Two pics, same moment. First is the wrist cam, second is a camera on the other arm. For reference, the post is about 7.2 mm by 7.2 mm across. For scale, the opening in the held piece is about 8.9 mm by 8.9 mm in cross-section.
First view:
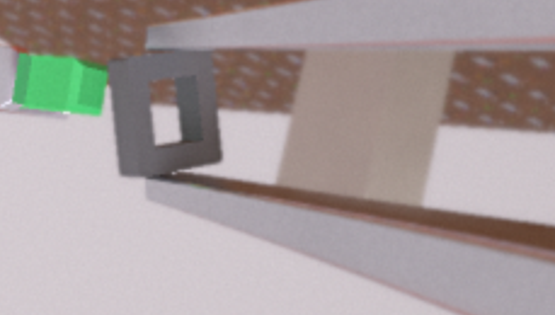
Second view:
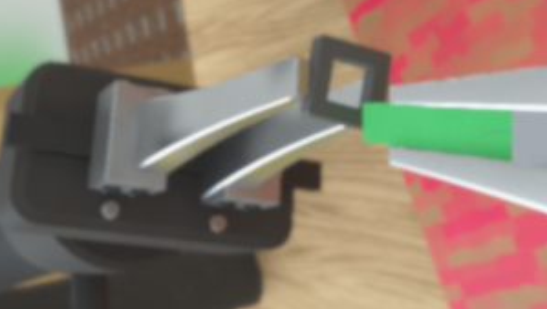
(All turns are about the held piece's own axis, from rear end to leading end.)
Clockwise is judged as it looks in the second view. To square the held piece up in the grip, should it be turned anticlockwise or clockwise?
anticlockwise
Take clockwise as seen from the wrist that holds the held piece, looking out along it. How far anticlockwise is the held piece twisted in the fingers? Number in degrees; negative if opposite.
+4
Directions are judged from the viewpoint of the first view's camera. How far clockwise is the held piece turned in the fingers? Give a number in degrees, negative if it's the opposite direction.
-4
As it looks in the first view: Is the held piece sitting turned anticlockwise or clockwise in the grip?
anticlockwise
